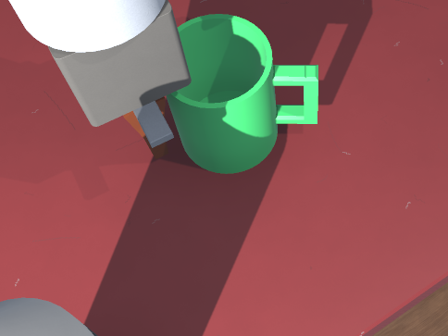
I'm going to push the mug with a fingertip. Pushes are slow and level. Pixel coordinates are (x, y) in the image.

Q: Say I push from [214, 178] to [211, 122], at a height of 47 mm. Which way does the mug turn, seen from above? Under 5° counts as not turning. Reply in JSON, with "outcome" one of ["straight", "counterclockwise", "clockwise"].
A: {"outcome": "clockwise"}
